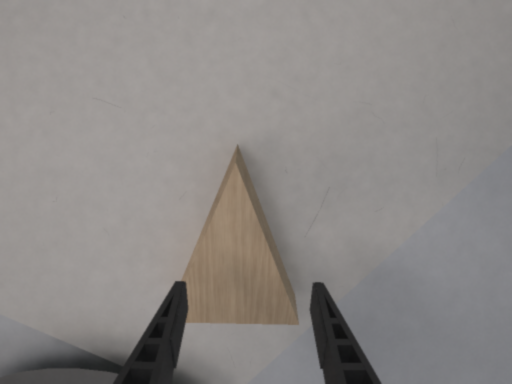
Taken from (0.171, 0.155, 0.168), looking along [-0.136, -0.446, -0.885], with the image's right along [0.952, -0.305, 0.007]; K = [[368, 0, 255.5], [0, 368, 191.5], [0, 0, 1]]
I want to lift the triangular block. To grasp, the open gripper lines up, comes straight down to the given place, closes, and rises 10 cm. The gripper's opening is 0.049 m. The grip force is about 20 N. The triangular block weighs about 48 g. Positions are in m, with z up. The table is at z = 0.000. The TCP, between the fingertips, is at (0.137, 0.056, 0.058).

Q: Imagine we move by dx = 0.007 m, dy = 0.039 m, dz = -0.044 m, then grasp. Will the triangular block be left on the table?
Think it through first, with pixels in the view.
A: Open fingertips: (184, 159) and (292, 160)
Their height above the table: 0.015 m
Way in: clear.
The fingers overlap it by 0.009 m from their tips.
Width at the pads: 0.006 m
Once gripped, the pads press on it about 20° from head-on.
Weight: about 48 g
Center of mass: (235, 263), 0.059 m horizontally from the middle of where it's gripped
The pads can hold that.
Answer: No.
